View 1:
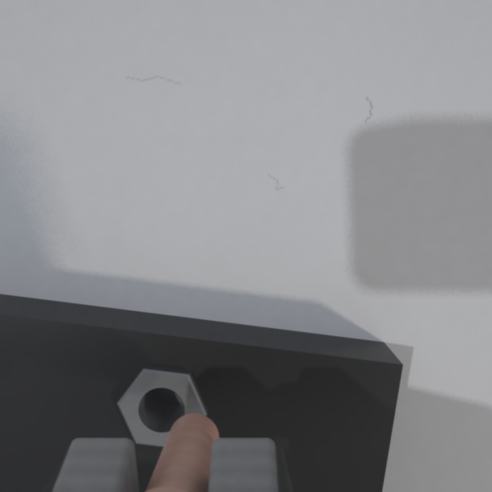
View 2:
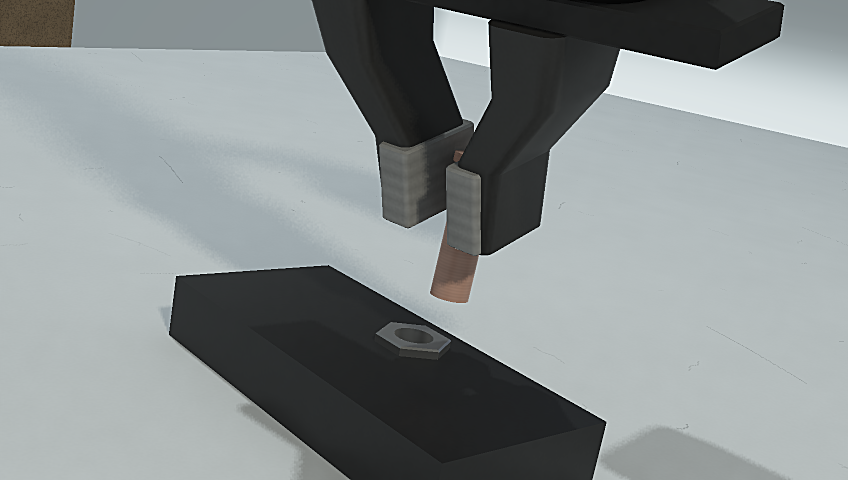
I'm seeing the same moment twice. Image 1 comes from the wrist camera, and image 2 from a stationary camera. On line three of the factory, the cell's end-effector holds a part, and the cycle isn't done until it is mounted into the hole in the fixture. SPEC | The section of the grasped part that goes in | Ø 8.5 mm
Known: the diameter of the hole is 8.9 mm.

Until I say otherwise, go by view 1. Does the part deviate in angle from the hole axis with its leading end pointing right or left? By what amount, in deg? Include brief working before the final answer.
Leading end at [194, 438]
10 mm back along its center line: [186, 463]
If it were straight, that would be at [187, 468]
The difference has a component of 2.1 px left
At about 6.61 px/mm, that's 2.1 / 6.61 = 0.3 mm
Its back end leans asin(0.3 / 10) = 2° that way, so its leading end points right
Final answer: right, 2°
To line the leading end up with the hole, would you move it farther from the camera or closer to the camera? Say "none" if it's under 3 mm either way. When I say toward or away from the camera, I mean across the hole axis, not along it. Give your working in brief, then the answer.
View 1: leading end at [194, 438], hole at [161, 410]
View 2: leading end at [449, 296], hole at [413, 335]
Let g be the gap along the axis, d the offset away from view 1's camera, and s the offset to the right in view 1
s ≈ 7.0 mm
In view 1 it looks 2.4 mm out along the axis: 0.42 g + 0.91 d - 0.07 s = 2.4
In view 2 it looks 9.6 mm out along the axis: 0.94 g - 0.2 d - 0.28 s = 9.6
Solving: g = 11.8 mm, d = -2.3 mm
Final answer: none
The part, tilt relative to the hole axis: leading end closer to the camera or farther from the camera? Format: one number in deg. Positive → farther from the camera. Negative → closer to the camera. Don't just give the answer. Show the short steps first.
If it were straight, the part would be seen about 26° from end-on
It's seen about 22° from end-on
Its back end leans 26 - 22 = 4° closer to the camera, so its leading end points farther from the camera
Final answer: +4
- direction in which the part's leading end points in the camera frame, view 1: [0.02, -0.04, 1.00]
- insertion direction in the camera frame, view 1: [0.00, -0.11, 0.99]
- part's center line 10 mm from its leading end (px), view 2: [459, 252]
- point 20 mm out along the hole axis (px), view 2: [430, 250]
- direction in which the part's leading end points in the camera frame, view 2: [-0.21, 0.96, 0.20]
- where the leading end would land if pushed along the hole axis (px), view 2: [439, 347]
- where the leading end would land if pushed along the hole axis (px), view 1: [200, 409]
